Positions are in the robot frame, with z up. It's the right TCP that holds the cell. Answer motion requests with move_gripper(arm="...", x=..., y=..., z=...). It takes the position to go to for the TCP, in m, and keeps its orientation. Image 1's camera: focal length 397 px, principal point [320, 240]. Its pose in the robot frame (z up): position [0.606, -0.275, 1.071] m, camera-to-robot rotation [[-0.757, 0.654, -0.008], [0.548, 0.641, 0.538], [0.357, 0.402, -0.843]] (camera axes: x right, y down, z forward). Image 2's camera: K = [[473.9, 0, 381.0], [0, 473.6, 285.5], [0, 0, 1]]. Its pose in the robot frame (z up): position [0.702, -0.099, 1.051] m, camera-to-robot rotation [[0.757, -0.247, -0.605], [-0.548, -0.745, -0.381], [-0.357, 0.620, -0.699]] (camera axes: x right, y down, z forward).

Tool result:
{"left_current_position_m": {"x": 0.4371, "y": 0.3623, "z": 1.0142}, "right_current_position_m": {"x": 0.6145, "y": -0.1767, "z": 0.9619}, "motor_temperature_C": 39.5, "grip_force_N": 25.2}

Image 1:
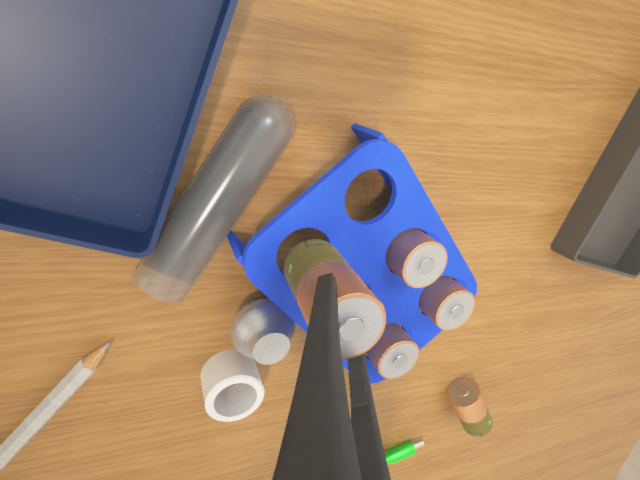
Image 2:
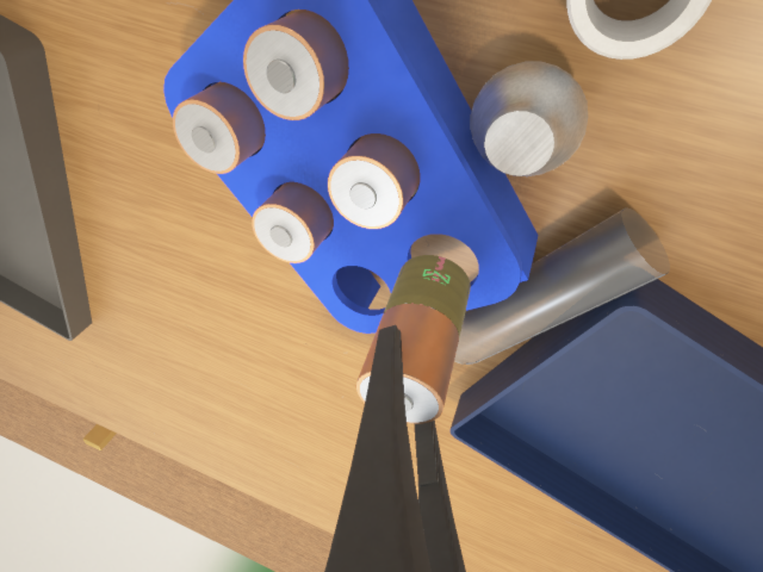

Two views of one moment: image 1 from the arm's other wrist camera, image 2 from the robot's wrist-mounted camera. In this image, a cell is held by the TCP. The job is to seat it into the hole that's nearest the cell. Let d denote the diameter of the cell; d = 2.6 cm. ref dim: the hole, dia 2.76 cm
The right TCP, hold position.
move_gripper(arm="right", x=0.6145, y=-0.1767, z=0.9619)
